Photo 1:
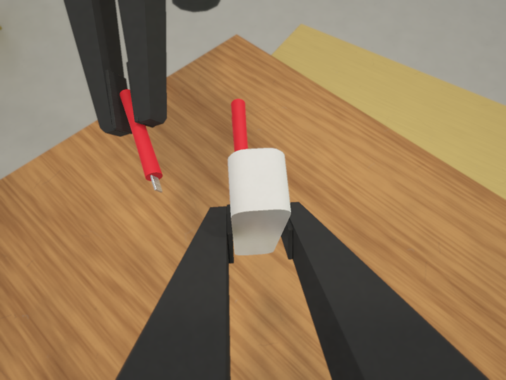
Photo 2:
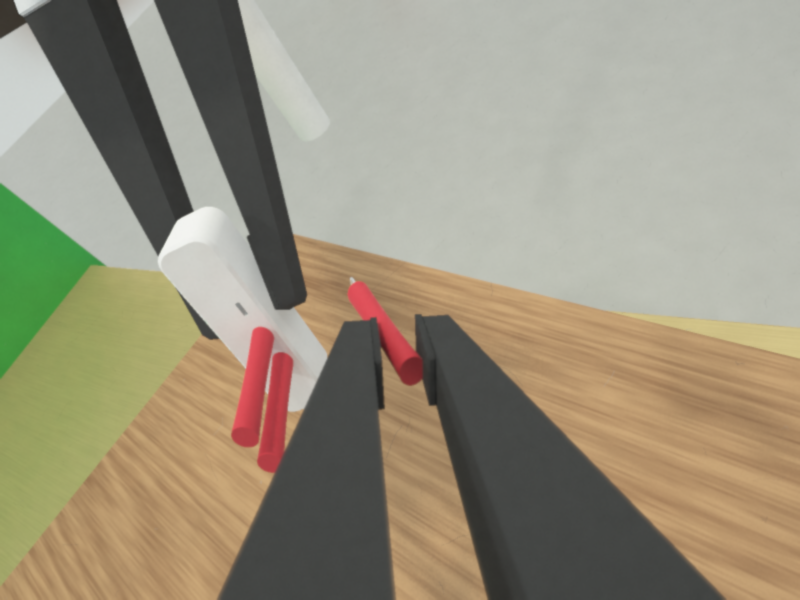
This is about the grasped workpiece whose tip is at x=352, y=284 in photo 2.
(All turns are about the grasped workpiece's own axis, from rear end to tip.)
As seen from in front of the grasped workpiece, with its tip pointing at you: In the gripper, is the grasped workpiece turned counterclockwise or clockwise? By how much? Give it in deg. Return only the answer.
5° clockwise

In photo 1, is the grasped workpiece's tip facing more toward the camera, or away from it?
Toward

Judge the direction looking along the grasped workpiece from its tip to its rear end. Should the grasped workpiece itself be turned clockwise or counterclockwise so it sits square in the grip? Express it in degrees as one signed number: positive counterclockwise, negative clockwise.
5
